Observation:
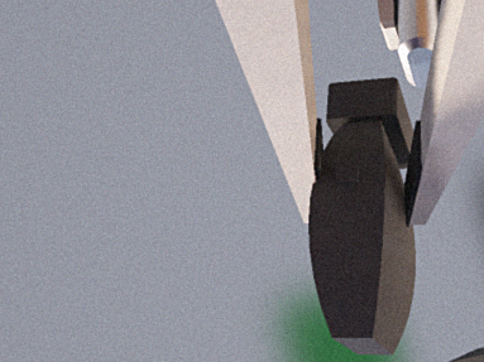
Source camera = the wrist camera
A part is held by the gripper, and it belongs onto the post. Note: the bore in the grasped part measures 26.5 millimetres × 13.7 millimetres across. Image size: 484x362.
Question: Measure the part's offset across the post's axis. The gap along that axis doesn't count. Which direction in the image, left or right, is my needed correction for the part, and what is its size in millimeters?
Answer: Right, 13.7 mm
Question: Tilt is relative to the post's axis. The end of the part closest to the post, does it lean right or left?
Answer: It leans right.
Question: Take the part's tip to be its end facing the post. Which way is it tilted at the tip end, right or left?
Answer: right
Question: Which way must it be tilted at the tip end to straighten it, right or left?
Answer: left
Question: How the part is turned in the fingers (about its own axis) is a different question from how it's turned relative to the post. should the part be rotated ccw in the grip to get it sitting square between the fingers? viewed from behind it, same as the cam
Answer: no
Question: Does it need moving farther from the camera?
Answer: Yes.
